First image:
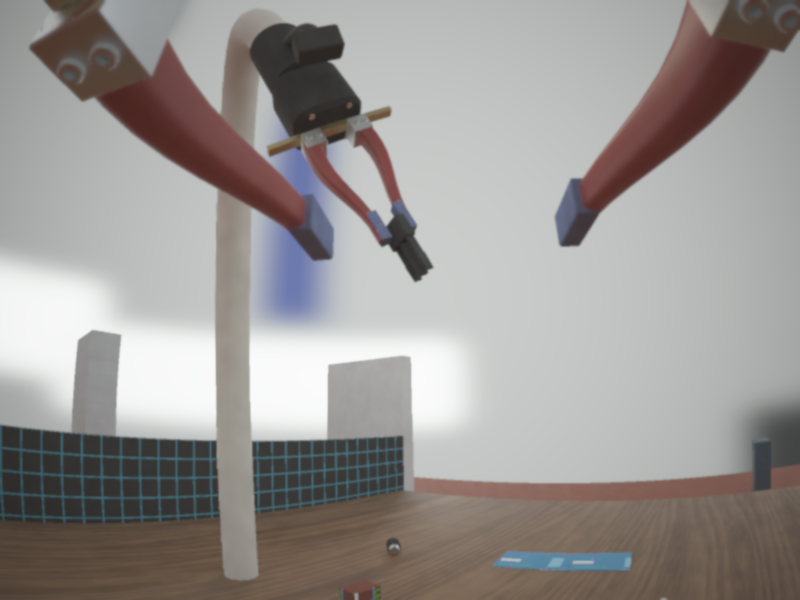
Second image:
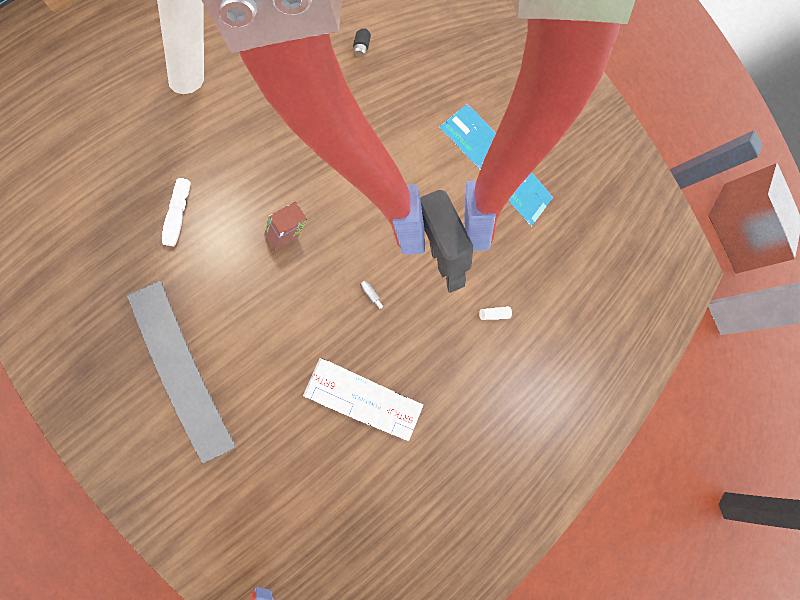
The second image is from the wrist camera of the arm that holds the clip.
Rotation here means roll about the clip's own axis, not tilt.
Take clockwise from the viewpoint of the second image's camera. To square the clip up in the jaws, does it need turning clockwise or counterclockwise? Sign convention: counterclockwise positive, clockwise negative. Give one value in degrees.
-21
